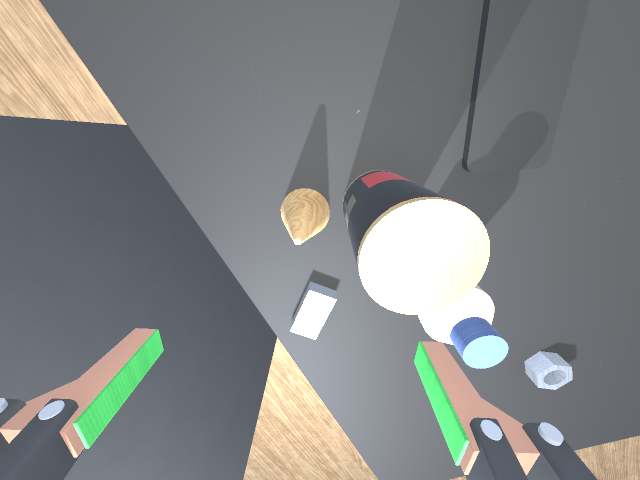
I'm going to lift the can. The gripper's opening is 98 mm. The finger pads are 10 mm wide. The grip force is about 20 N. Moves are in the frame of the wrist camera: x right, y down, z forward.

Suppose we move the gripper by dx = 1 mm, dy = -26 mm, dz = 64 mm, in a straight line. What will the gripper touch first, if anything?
The can

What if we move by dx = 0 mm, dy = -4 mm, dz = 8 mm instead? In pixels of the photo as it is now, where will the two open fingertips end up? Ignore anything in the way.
(173, 321) and (408, 332)

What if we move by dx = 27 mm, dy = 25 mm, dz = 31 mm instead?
(253, 363) and (446, 372)

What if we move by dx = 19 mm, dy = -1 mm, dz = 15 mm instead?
(226, 323) and (446, 333)

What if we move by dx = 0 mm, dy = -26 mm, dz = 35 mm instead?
(203, 263) and (390, 272)
